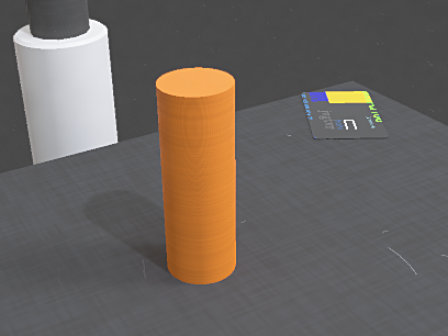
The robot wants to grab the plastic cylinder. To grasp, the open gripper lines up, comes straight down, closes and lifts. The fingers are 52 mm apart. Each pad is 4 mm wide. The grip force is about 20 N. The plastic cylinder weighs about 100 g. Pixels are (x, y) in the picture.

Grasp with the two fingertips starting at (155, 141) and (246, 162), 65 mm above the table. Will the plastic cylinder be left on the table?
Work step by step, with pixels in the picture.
Way in: clear.
The fingers overlap it by 39 mm from their tips.
Width at the pads: 36 mm
Once gripped, the pads press on it about 10° from head-on.
Weight: about 100 g
Center of mass: (198, 178), 4 mm horizontally from the middle of where it's gripped
The pads can hold that.
Answer: No
